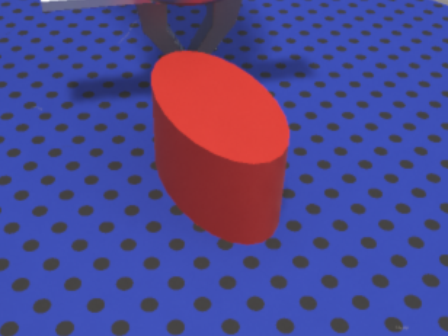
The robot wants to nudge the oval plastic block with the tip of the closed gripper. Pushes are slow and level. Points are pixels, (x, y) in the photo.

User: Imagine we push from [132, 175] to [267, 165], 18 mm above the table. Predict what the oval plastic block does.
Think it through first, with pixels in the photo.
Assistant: In the photo, it goes mostly right.
The center of mass is at [215, 141]. Projected to the push's height, it's at [214, 147].
The push's line passes below the center of mass.
Pushing right, below the center of mass, turns it counterclockwise.
Answer: It slides, and turns counterclockwise by about 50° (seen from above).
